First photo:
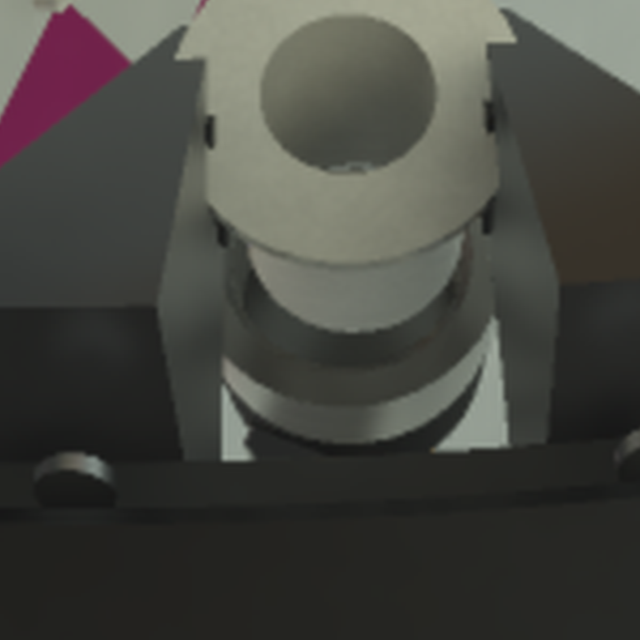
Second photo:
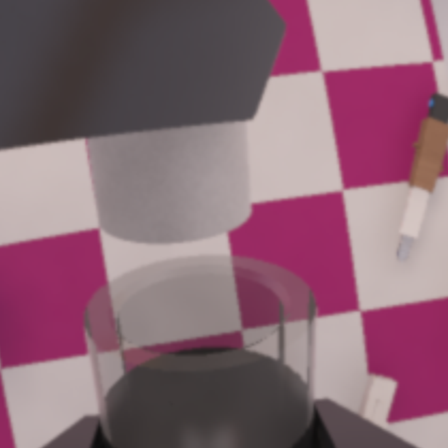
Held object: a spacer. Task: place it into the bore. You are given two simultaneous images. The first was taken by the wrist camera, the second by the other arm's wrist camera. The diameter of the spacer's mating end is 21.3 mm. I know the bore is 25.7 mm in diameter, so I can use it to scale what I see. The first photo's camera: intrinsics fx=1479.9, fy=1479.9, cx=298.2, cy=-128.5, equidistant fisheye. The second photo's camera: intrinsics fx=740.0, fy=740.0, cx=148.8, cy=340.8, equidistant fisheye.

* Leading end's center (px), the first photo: (355, 229)
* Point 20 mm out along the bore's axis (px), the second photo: (189, 180)
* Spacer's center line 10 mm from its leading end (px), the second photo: (168, 143)
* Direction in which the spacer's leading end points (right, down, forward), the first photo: [0.05, 0.56, 0.83]
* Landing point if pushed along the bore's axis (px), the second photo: (183, 314)
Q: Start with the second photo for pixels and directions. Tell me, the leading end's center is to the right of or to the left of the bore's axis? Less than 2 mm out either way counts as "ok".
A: Left
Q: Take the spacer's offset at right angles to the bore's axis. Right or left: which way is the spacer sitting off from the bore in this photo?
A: left
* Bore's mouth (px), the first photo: (345, 252)
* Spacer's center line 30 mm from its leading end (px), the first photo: (348, 101)
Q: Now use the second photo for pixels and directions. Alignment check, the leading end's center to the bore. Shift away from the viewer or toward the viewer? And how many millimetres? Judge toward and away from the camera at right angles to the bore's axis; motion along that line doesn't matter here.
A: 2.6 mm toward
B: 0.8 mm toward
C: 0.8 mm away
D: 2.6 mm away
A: D
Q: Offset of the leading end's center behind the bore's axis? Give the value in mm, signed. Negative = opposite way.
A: -2.6
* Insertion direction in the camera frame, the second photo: [0.10, 0.85, 0.52]
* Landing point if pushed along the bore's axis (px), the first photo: (357, 280)
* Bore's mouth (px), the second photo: (199, 305)
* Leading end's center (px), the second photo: (174, 212)
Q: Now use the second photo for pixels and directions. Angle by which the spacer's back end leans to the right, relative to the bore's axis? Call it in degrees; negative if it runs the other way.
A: 0
